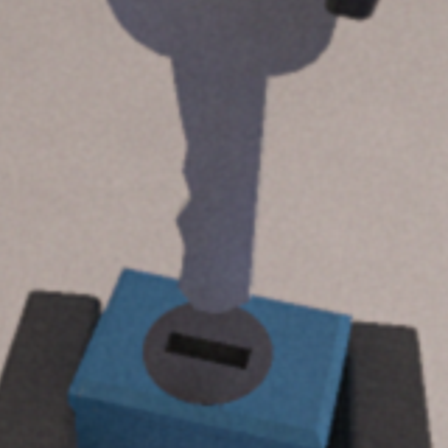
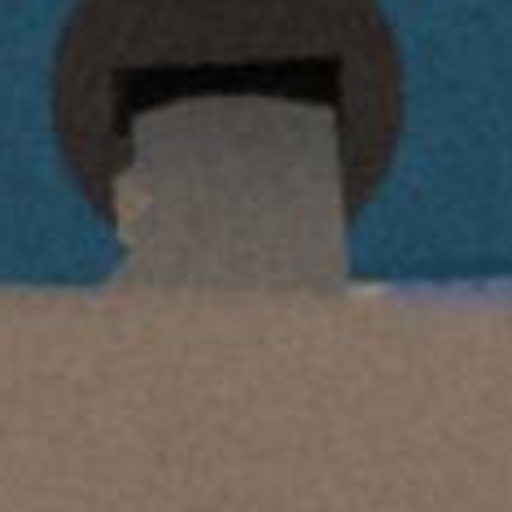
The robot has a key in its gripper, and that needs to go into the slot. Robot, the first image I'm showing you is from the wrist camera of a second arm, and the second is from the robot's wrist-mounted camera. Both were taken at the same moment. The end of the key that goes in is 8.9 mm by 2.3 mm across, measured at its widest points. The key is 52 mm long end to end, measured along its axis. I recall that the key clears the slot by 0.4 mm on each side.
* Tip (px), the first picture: (209, 303)
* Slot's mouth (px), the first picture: (208, 350)
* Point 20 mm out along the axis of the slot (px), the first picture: (213, 229)
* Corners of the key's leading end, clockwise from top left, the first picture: (200, 293), (224, 298), (218, 314), (195, 308)
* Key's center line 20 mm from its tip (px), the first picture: (215, 169)
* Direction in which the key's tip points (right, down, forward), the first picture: [-0.08, 0.70, 0.71]
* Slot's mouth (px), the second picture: (227, 97)
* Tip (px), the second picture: (221, 125)
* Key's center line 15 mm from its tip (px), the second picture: (216, 217)
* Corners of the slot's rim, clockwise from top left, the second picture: (110, 66), (341, 55), (344, 127), (114, 138)
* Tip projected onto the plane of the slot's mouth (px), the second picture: (223, 85)
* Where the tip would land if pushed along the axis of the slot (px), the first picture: (207, 346)
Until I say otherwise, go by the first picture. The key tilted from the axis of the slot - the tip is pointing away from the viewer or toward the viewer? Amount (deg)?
0°
